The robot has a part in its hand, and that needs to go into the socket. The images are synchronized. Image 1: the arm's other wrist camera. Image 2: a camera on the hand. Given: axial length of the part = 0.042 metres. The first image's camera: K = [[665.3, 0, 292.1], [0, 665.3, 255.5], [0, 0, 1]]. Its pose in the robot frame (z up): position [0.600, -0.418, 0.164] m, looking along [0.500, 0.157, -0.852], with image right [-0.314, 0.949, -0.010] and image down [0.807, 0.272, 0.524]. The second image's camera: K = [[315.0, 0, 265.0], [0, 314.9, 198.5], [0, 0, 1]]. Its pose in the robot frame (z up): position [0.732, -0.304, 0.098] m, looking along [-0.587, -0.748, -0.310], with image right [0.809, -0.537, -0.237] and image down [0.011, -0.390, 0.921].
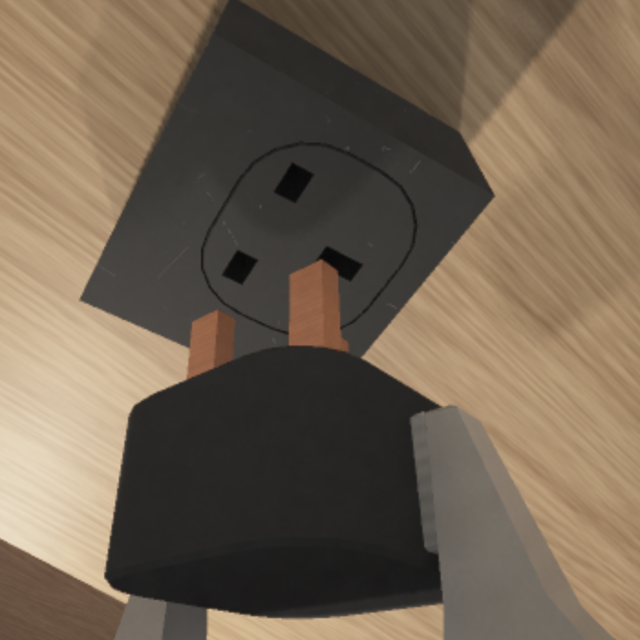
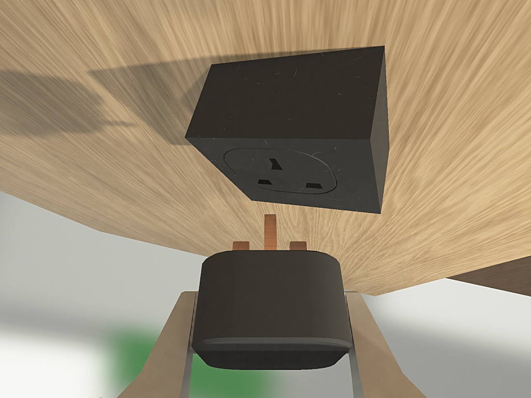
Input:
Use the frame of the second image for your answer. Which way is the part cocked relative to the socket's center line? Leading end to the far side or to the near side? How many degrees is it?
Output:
19° to the far side

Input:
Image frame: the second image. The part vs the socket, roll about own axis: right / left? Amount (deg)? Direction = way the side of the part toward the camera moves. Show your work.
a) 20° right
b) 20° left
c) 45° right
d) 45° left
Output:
Across its leading end, its midline runs from [231, 230] to [308, 230]
Matched to the socket, that would run from [234, 237] to [307, 223]
So it's rolled about 20° right
Answer: a

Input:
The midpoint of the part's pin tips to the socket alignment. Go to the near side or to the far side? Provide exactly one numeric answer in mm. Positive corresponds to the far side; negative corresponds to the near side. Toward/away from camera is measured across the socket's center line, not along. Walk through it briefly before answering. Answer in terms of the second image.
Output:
The second image: leading end at [269, 230], socket at [279, 173]
The first image: leading end at [298, 318], socket at [307, 247]
Let g be the gap along the axis, d the offset away from the second image's camera, and s the offset to the right in the second image
s ≈ 1.6 mm
In the second image it looks 21.2 mm out along the axis: 0.92 g + 0.39 d = 21.2
In the first image it looks 12.1 mm out along the axis: 0.51 g - 0.71 d + 0.48 s = 12.1
Solving: g = 22.9 mm, d = 0.5 mm
Answer: -0.5

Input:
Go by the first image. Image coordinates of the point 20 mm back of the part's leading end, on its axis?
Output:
[299, 430]

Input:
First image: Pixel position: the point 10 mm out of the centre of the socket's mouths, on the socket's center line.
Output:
[307, 275]

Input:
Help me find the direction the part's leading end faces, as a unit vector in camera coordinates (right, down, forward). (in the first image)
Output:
[0.00, -0.81, 0.59]

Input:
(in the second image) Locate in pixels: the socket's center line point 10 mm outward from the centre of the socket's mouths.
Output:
[273, 197]

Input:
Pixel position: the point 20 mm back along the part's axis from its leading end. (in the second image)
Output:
[270, 283]

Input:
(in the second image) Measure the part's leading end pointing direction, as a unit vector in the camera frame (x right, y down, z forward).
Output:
[0.00, -0.81, 0.59]

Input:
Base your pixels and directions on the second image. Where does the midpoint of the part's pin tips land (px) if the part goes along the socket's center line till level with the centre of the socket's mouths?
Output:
[283, 175]

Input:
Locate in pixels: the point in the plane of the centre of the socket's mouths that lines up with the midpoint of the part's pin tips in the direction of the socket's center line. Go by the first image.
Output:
[298, 249]
